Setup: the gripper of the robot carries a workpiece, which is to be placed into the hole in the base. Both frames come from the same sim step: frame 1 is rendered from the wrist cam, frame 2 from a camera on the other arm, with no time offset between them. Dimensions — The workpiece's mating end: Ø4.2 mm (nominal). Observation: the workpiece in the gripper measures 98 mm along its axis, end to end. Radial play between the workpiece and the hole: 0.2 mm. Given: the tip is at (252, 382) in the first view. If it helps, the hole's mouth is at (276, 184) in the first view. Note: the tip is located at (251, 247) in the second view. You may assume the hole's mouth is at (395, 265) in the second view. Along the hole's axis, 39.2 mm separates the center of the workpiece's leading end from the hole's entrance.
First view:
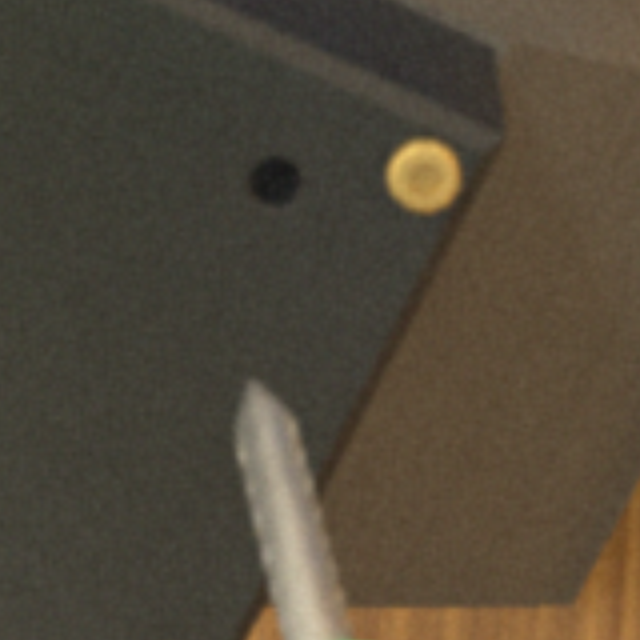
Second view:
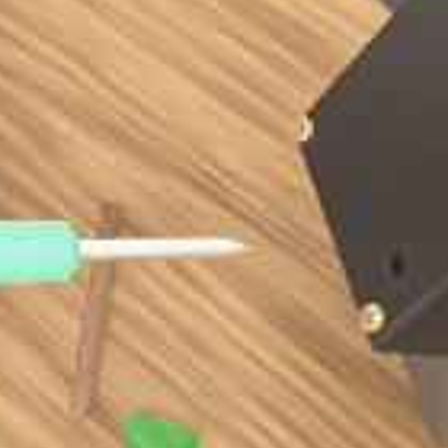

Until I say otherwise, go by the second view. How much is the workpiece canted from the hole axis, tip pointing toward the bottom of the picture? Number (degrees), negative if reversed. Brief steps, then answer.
Tip at (251, 247)
30 mm back along its center line: (107, 250)
If it were straight, that would be at (120, 231)
The difference has a component of 20.7 px toward the bottom of the picture
At about 5.38 px/mm, that's 20.7 / 5.38 = 3.8 mm
Its back end leans asin(3.8 / 30) = 7° that way, so its tip points toward the top of the picture
Answer: -7

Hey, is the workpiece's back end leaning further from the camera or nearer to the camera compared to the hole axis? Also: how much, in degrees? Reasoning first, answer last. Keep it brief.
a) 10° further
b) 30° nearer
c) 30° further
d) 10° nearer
If it were straight, the workpiece would be seen about 54° from end-on
It's seen about 64° from end-on
Its back end leans 64 - 54 = 10° further from the camera, so its tip points nearer to the camera
Answer: a
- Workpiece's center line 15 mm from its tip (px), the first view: (283, 500)
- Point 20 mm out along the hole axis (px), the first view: (265, 276)
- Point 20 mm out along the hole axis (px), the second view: (325, 256)
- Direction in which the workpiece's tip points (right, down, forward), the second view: [0.87, -0.04, 0.49]
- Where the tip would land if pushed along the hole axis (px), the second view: (395, 265)
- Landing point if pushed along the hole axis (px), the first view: (276, 183)
